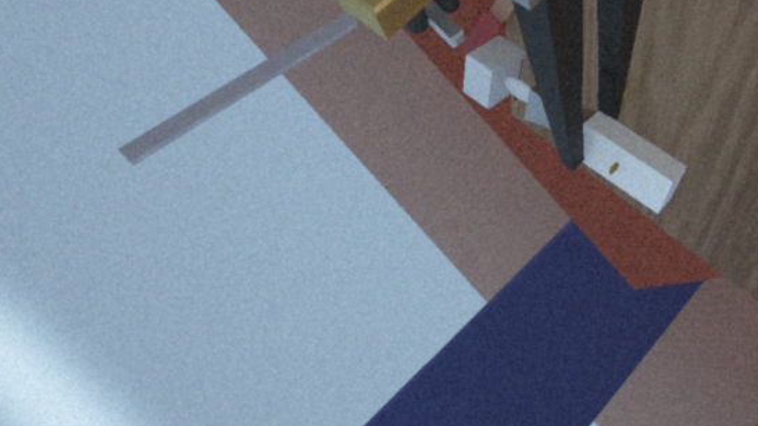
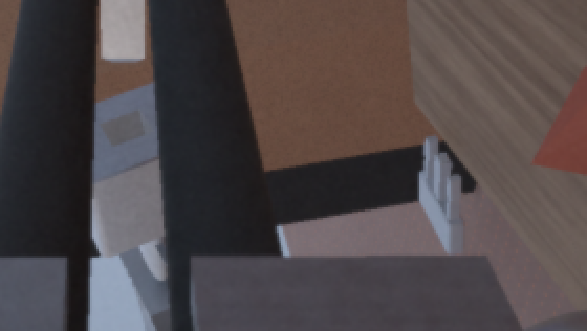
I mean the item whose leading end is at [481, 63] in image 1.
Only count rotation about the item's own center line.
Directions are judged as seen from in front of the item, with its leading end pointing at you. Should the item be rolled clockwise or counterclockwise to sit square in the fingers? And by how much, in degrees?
21° clockwise
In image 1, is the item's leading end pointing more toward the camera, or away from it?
Away
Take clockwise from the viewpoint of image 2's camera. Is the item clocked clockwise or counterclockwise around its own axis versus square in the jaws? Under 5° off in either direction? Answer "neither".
Counterclockwise
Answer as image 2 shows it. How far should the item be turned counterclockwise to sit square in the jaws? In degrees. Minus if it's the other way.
-21
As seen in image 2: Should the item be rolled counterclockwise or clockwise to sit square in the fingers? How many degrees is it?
21° clockwise
